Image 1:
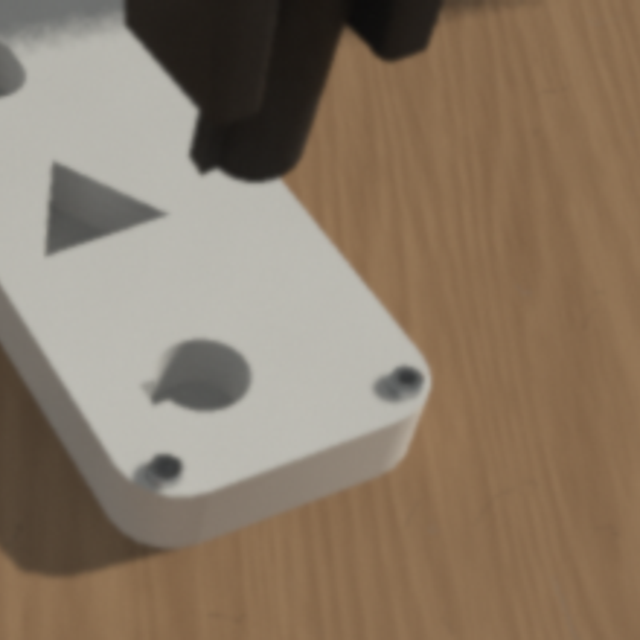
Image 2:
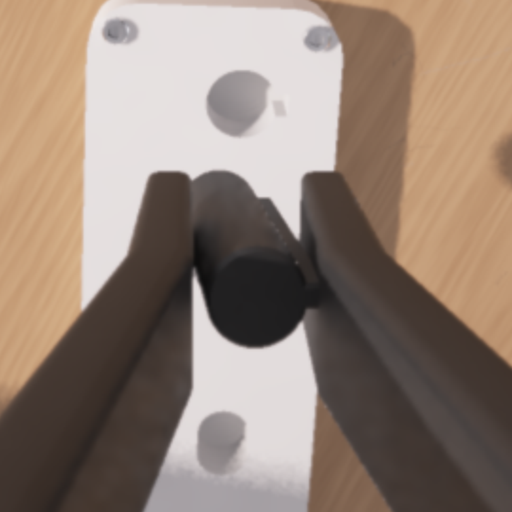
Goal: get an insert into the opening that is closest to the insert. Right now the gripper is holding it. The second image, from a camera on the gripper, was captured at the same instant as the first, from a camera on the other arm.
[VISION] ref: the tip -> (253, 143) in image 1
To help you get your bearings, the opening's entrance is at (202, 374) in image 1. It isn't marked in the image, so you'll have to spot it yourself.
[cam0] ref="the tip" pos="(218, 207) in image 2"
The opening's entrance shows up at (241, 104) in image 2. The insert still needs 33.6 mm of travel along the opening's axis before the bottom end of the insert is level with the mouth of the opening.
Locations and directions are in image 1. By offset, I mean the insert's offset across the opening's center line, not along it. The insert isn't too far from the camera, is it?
Yes, it is.
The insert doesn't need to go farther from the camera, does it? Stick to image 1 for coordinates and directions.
No, it doesn't.
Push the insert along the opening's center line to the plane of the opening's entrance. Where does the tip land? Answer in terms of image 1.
(216, 335)
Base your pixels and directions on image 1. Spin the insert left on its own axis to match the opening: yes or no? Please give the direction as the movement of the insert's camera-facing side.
yes
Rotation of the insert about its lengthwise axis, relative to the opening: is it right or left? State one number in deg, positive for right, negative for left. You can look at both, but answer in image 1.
2
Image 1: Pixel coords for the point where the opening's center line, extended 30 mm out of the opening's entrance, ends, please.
(233, 208)
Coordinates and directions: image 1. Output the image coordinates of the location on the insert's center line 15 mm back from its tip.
(277, 56)
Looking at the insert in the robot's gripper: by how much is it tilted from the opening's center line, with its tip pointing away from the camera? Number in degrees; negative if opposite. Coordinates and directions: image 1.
11
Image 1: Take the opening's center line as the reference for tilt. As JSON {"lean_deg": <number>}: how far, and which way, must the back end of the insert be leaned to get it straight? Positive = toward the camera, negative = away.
{"lean_deg": -11}
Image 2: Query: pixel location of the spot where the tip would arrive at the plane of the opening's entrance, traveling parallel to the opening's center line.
(212, 132)
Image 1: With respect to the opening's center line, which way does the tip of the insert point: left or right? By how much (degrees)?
3° left
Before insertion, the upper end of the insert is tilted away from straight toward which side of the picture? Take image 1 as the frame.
Right
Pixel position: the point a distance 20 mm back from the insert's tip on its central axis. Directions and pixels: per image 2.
(233, 243)
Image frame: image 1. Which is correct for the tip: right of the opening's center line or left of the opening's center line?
right
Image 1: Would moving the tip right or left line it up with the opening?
left
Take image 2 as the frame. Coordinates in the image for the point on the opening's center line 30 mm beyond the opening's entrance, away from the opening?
(251, 166)
